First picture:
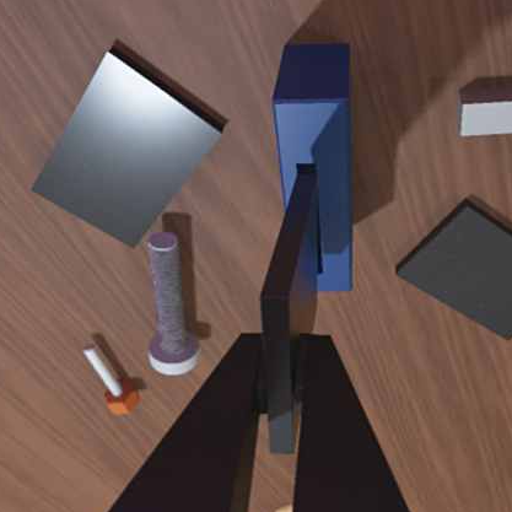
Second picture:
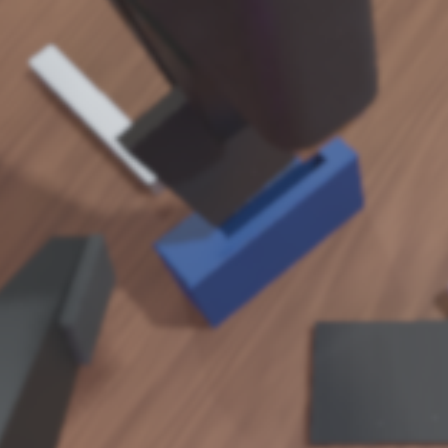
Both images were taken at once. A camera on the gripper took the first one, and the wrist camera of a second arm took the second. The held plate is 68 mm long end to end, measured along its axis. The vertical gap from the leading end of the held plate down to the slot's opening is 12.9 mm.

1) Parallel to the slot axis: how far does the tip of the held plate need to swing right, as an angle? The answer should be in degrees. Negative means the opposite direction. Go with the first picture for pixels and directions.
-3
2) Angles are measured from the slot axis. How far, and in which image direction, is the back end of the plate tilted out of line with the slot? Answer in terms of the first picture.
3° to the left
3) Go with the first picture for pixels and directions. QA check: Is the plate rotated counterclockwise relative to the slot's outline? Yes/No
No
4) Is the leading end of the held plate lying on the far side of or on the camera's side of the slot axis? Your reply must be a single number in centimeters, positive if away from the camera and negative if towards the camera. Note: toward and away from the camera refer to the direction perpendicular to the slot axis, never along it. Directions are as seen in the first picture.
-0.2
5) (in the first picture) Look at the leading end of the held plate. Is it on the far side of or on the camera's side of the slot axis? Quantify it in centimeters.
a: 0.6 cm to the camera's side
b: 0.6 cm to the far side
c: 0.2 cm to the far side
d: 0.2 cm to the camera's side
d
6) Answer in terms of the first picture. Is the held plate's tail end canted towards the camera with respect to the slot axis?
Yes
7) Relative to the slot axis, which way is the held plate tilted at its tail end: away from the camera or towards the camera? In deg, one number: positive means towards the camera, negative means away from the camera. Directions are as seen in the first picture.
11
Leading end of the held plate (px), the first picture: [308, 241]
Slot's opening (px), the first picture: [310, 223]
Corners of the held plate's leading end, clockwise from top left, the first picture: [297, 173], [317, 174], [317, 301], [300, 301]
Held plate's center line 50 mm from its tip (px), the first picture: [288, 335]
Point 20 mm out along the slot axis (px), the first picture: [306, 262]
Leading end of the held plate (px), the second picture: [261, 179]
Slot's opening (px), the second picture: [273, 193]
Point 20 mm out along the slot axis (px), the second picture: [263, 164]
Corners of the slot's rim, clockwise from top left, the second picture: [216, 227], [316, 149], [328, 160], [227, 239]
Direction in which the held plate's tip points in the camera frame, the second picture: [0.15, 0.28, 0.95]
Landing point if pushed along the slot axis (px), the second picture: [267, 197]
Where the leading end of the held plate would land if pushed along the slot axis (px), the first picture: [310, 217]
